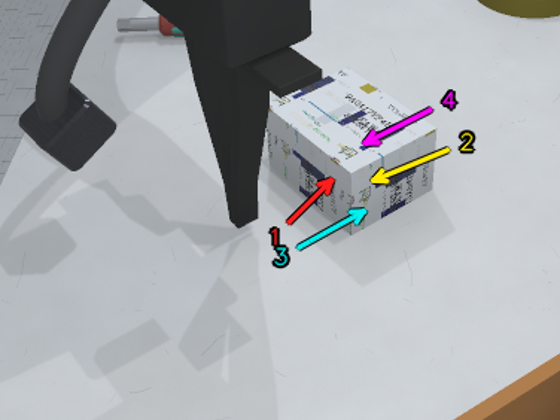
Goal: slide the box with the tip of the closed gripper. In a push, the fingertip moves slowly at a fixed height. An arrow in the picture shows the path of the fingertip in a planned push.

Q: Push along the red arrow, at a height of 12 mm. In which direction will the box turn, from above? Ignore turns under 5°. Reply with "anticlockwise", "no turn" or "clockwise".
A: no turn
